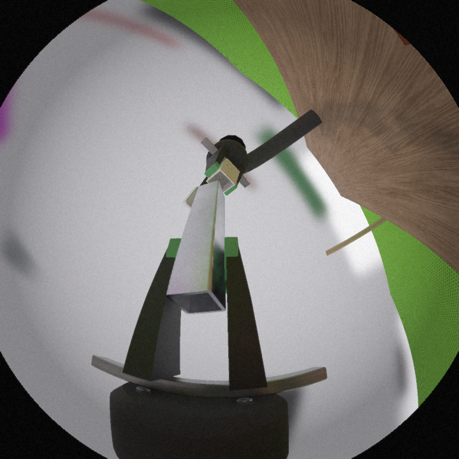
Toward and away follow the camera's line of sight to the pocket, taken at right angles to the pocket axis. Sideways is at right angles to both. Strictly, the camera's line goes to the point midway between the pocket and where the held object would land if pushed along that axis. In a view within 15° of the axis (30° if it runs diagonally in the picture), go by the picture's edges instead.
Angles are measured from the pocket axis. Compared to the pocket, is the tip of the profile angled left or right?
Left.
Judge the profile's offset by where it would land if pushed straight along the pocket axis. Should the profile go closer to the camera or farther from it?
Farther
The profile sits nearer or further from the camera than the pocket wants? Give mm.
Nearer, 5.2 mm.
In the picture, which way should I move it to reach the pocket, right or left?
right
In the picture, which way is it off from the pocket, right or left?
left
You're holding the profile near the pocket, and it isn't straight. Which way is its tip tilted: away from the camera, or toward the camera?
away
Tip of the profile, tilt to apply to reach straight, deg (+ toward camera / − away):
13.6°
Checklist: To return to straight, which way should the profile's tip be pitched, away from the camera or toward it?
The tip should be pitched 13.6° toward the camera.
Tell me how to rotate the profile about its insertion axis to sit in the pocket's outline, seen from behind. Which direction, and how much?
Counterclockwise, 26.1 degrees
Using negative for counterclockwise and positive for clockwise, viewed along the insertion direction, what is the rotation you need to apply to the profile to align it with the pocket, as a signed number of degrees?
-26.1°
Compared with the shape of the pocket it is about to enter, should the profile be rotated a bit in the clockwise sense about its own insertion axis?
No
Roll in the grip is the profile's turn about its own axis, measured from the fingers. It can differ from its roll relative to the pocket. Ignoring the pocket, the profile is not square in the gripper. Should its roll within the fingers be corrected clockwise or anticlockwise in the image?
Clockwise
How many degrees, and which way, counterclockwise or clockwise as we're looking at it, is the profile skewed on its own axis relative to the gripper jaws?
15.2 degrees counterclockwise
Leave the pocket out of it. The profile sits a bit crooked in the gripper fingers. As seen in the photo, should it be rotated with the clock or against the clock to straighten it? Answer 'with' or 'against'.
with
